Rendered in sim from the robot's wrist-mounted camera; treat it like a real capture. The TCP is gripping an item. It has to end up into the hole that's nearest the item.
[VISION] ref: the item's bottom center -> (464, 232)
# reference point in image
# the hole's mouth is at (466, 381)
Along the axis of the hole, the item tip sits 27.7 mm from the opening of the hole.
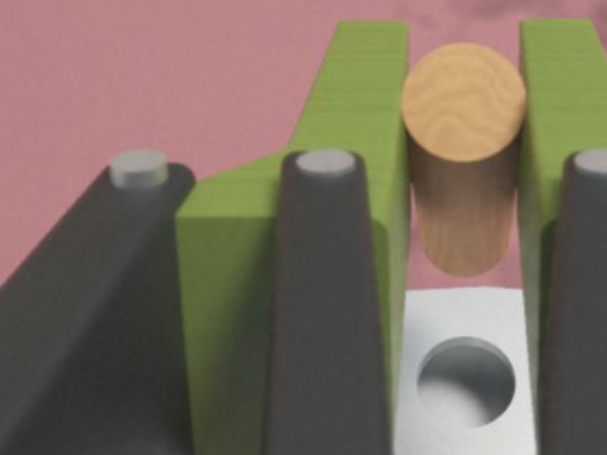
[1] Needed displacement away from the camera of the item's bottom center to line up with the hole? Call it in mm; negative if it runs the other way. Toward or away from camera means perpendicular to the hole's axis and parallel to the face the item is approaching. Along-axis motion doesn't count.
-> -8.4
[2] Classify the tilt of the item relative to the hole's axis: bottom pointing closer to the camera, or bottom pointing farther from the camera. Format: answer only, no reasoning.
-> farther
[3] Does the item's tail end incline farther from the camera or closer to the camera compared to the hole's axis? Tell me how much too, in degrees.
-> 16° closer
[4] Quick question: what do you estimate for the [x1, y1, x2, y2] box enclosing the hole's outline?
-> [416, 336, 516, 428]
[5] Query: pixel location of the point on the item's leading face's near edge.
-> (464, 277)
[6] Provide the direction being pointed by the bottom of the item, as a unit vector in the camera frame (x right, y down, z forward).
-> [0.08, 0.29, 0.95]
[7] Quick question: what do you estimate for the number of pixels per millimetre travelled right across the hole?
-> 7.1
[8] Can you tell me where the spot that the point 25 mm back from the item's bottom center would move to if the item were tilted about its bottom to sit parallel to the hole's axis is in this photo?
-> (464, 125)
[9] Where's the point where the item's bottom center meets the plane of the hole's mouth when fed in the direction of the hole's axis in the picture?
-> (464, 327)
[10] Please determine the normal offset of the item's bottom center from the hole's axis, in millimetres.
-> 8.4
